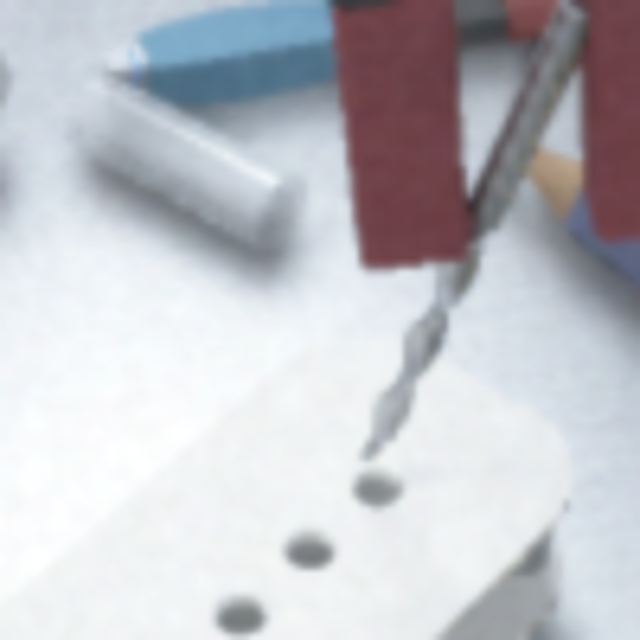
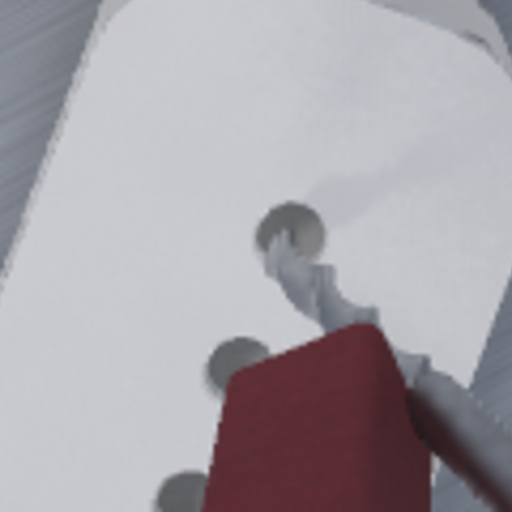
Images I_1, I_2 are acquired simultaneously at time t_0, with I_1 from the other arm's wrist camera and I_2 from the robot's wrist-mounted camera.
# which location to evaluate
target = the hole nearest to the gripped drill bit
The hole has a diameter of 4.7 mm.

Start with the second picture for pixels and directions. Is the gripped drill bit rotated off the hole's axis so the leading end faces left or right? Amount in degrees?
16° left

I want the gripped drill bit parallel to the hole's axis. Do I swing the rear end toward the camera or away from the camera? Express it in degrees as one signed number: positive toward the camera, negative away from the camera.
-6
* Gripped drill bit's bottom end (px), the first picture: (371, 451)
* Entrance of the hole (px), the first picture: (377, 486)
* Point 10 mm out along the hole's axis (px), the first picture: (379, 409)
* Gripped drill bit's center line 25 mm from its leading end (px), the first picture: (465, 251)
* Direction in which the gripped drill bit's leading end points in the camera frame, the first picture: [-0.31, 0.70, 0.64]
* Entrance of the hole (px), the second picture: (291, 240)
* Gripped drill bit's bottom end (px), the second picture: (279, 251)
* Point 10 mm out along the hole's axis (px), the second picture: (293, 305)
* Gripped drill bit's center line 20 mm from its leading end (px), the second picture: (380, 351)
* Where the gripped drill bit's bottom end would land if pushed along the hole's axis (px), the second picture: (278, 229)
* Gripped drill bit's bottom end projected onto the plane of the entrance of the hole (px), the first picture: (370, 478)
